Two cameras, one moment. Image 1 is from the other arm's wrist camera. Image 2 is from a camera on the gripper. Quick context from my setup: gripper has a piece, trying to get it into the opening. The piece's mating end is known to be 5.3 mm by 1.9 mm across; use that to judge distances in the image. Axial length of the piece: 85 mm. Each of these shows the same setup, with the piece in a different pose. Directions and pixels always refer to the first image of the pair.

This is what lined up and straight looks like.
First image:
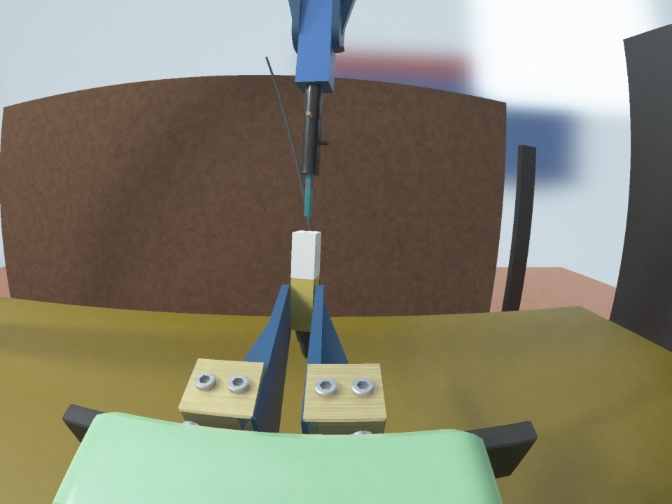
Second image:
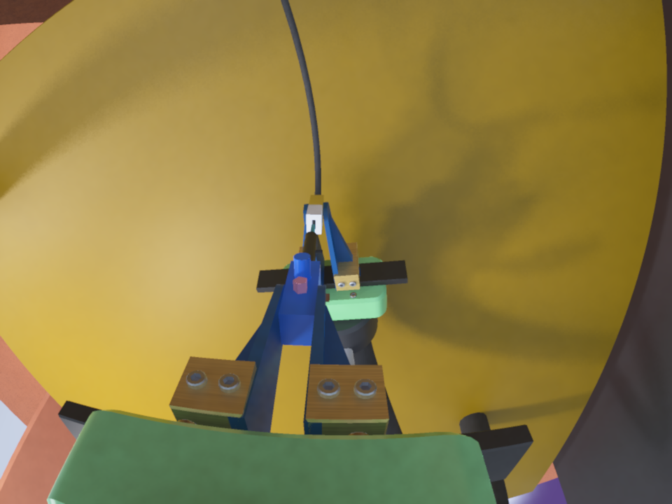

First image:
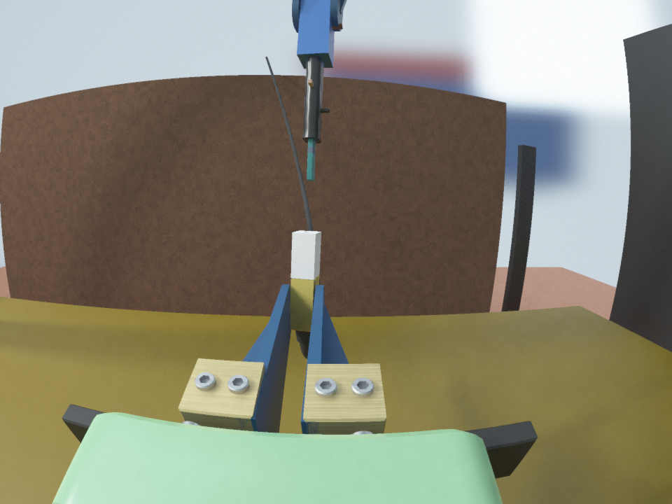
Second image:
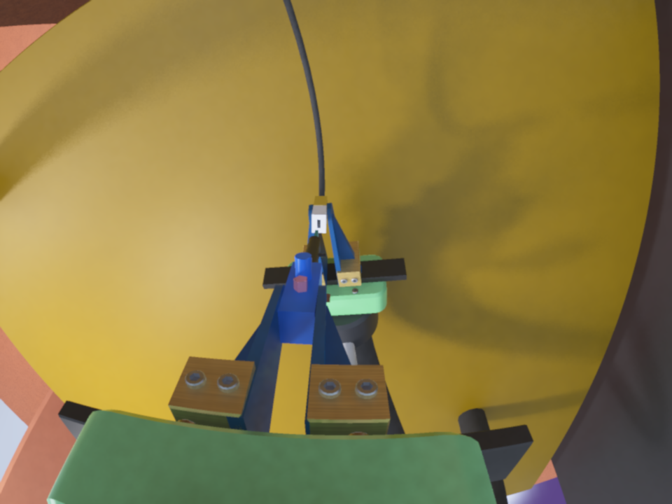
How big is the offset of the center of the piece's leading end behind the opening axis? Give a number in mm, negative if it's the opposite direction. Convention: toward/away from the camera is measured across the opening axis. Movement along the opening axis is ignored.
2

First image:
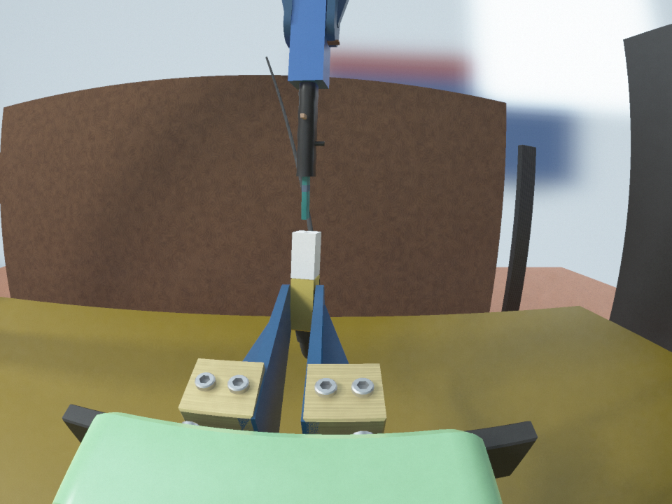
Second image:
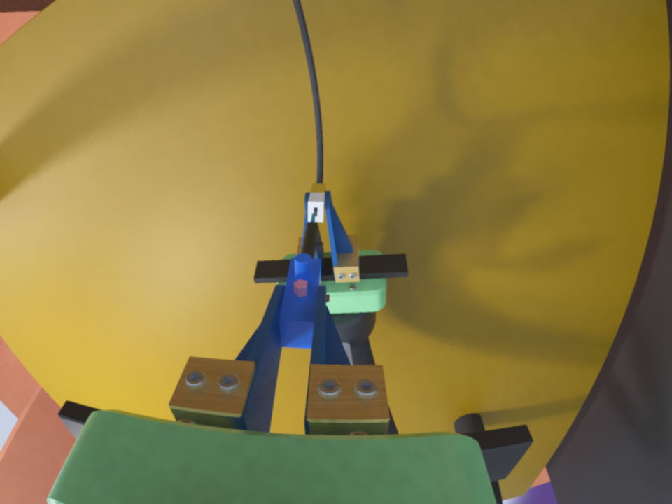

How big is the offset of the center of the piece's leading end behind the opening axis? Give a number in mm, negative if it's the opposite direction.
-1

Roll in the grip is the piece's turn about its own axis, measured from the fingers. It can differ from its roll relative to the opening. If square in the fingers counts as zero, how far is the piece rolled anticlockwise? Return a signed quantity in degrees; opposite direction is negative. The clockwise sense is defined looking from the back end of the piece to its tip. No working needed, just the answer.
-1.7

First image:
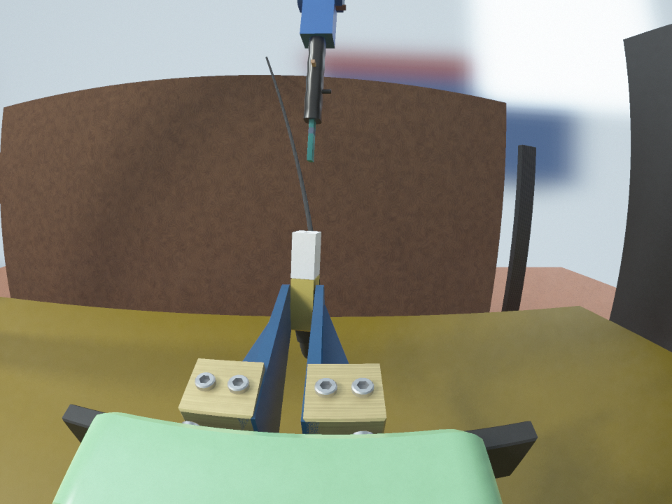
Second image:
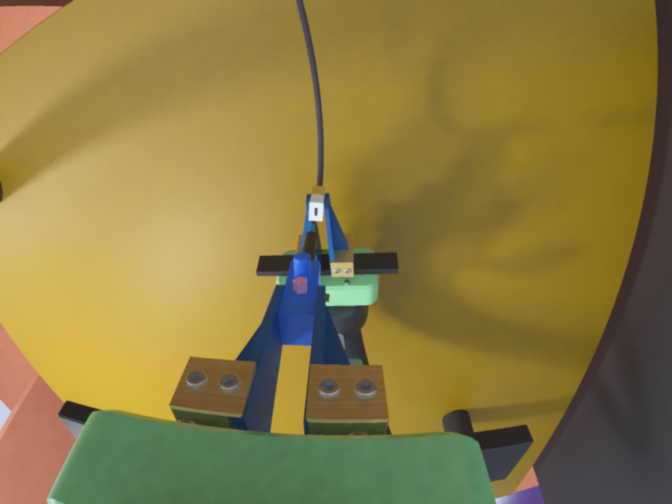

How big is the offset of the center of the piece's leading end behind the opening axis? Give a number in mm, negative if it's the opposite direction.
0

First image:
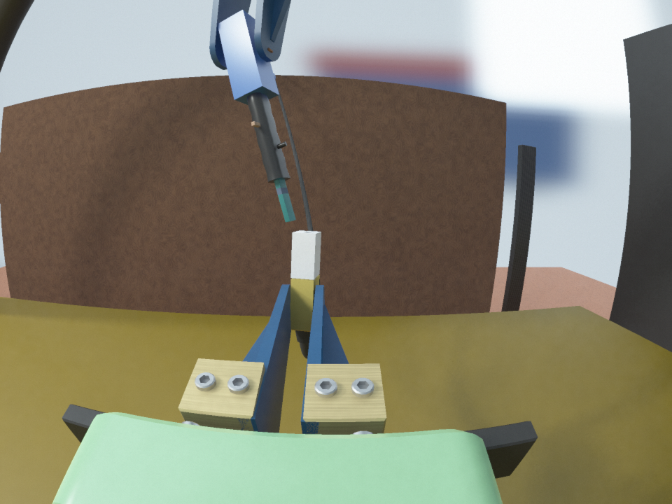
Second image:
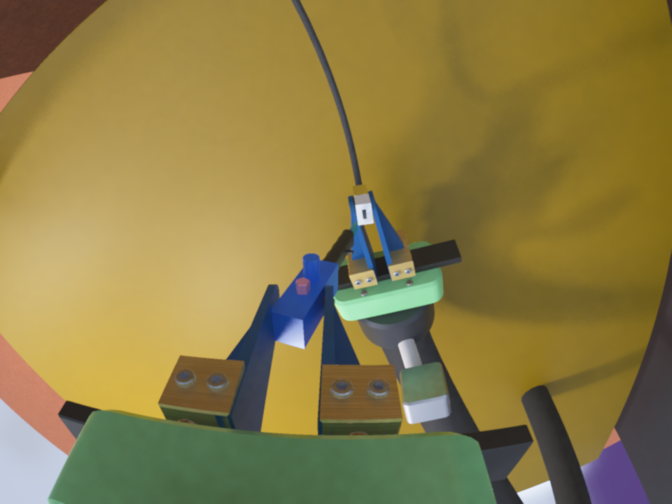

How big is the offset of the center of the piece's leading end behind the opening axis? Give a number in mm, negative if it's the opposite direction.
-3

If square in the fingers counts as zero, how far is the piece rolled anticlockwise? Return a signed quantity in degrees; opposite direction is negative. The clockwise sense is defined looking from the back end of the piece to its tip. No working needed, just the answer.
0.2
